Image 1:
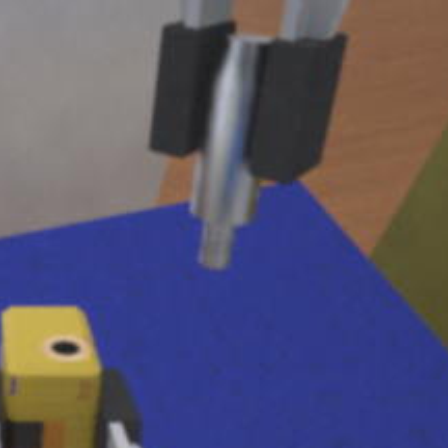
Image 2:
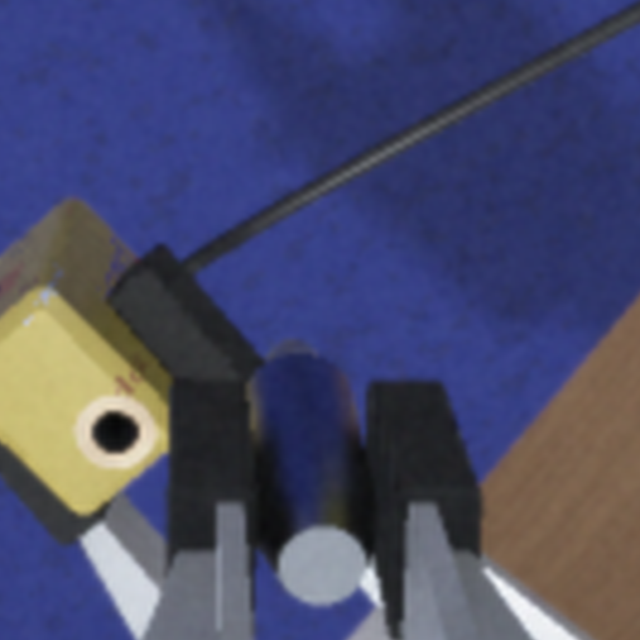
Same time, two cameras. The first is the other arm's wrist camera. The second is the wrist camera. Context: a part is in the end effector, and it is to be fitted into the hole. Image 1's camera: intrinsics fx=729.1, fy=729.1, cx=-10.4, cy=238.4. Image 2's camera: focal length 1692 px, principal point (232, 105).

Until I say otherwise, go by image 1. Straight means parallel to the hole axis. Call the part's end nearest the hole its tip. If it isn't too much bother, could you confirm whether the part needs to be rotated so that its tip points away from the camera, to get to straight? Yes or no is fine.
No

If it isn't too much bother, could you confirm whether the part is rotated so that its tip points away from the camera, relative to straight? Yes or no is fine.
Yes

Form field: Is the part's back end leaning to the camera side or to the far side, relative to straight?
The back end leans 2° to the camera side.

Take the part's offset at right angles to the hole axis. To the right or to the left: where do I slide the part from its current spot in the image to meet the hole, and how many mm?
To the left, 26.5 mm

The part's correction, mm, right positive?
-26.5 mm
